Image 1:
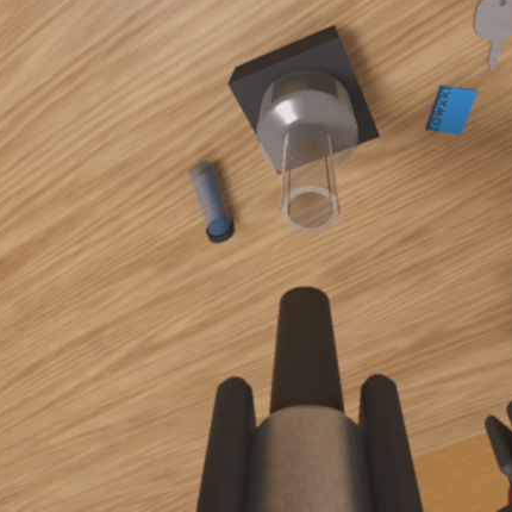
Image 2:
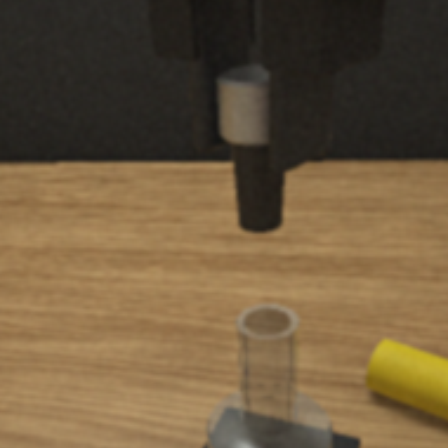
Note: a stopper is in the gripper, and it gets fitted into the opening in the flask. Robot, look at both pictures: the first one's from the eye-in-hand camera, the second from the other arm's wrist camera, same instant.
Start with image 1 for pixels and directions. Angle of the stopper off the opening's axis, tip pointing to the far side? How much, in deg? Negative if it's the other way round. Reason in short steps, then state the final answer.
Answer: If it were straight, the stopper would be seen about 53° from end-on
It's seen about 53° from end-on
Its rear end leans 53 - 53 = 0°
Answer: 0
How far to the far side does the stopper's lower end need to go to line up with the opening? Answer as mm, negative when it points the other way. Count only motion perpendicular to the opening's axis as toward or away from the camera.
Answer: 0.1
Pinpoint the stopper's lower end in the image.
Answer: [304, 303]
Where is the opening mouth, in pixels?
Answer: [310, 210]
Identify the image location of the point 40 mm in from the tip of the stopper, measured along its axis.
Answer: [309, 506]
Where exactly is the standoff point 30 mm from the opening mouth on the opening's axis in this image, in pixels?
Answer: [313, 280]
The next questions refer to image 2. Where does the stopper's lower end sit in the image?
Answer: [260, 223]
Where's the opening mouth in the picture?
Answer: [267, 321]
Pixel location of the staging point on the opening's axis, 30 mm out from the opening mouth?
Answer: [266, 246]
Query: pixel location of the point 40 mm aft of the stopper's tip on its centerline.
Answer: [258, 95]
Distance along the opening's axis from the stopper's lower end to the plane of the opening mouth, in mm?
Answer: 37.5 mm
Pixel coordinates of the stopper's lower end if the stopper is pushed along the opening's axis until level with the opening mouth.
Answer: [262, 318]
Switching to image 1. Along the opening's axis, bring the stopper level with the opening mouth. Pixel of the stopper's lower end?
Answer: [303, 210]
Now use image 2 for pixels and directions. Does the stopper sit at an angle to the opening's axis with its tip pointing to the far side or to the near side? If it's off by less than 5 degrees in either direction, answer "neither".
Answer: neither
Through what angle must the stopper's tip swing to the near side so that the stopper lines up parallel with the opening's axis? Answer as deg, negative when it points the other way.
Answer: 0
